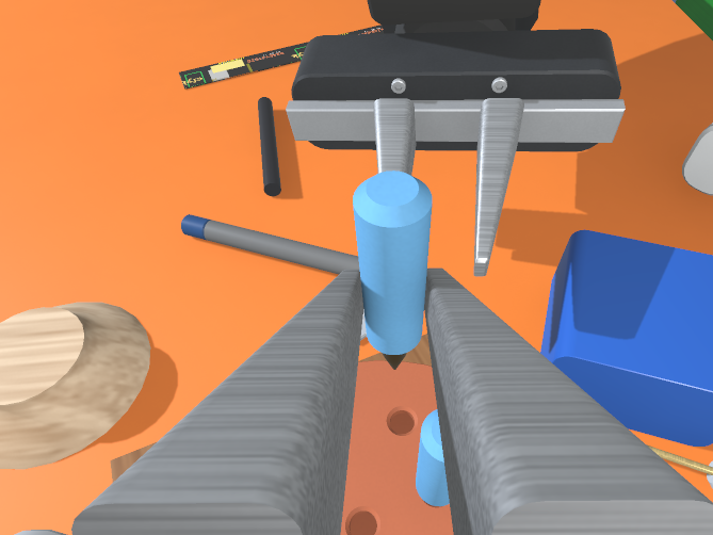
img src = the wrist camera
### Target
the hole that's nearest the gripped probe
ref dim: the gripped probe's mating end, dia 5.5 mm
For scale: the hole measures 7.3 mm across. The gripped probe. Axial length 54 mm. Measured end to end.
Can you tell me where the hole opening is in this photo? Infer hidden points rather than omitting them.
(402, 420)
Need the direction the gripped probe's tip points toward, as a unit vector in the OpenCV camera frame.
[0.02, 0.58, 0.82]
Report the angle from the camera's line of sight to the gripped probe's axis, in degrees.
28
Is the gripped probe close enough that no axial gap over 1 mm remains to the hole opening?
No
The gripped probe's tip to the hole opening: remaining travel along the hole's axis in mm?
34.7 mm
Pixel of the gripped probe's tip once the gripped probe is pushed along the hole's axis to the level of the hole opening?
(395, 424)
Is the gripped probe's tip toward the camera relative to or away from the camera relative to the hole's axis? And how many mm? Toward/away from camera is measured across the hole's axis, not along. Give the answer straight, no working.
1.0 mm toward
